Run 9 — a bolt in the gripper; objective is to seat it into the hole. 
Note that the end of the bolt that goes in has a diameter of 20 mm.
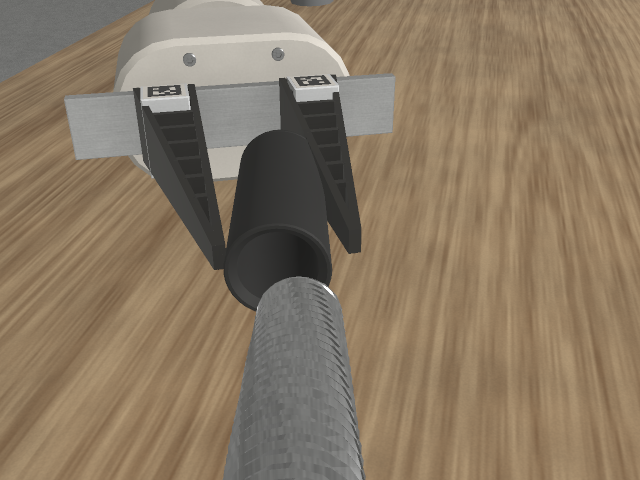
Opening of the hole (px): (277, 272)
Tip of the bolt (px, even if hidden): (299, 315)
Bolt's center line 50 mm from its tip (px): (295, 435)
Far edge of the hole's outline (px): (278, 306)
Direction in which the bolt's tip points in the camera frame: [-0.02, -0.26, 0.96]
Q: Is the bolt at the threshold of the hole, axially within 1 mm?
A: No
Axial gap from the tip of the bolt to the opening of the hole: 18.5 mm
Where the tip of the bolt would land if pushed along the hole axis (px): (298, 272)
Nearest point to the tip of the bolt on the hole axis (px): (276, 315)
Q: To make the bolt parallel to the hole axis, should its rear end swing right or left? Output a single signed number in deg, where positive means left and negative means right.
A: -1
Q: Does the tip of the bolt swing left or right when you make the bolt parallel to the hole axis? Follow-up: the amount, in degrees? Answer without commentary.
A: Left, 1°
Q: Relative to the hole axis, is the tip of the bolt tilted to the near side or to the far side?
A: Far side
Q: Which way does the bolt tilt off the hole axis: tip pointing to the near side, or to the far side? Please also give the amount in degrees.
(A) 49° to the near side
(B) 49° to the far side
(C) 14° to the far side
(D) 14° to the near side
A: C
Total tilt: 14°
